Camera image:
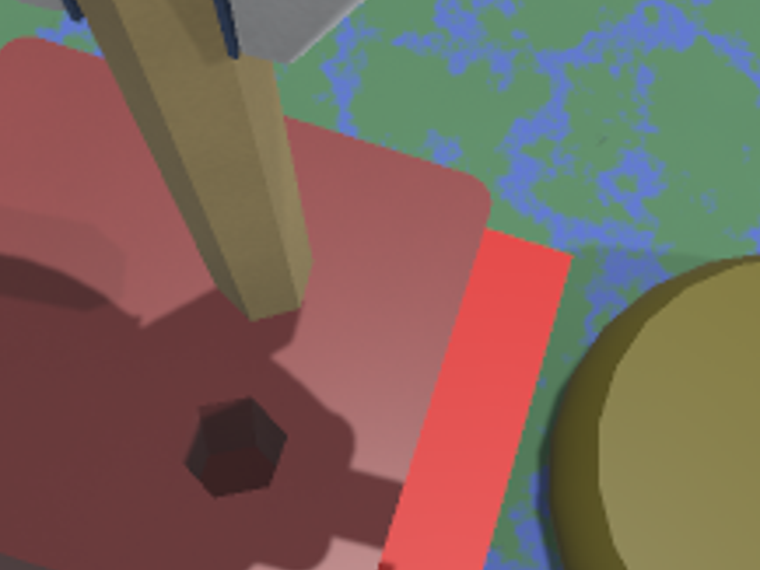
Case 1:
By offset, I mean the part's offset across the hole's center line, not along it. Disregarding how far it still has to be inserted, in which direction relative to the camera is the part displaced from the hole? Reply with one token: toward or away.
away

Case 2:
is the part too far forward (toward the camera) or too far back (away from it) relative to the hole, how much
too far back, 19.5 mm

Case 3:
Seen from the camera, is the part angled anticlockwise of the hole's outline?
Yes

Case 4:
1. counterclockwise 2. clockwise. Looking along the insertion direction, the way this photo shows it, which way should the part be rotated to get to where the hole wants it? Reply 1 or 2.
2

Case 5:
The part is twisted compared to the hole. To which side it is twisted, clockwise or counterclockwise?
Counterclockwise

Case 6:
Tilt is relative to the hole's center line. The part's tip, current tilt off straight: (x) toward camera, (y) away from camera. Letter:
y

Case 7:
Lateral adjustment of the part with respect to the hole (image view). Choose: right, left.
Left

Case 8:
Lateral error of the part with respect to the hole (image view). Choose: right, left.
Right

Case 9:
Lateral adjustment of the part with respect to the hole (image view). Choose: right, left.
Left

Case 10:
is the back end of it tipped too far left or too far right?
left

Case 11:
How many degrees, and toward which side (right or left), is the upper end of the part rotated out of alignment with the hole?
5° to the left
